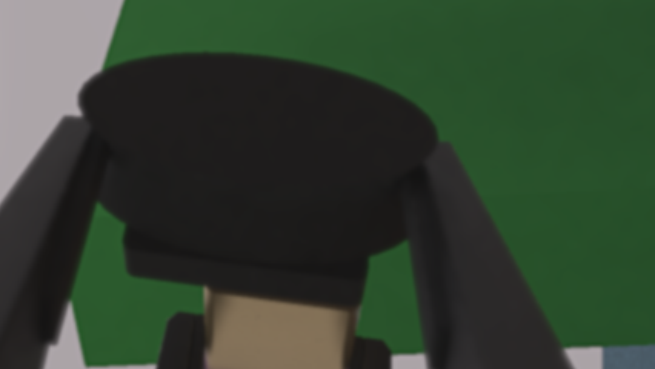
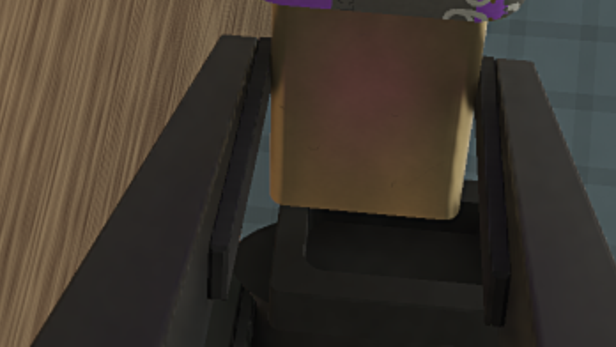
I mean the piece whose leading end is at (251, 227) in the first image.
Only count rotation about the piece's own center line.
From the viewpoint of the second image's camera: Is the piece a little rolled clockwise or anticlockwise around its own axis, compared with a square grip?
Anticlockwise
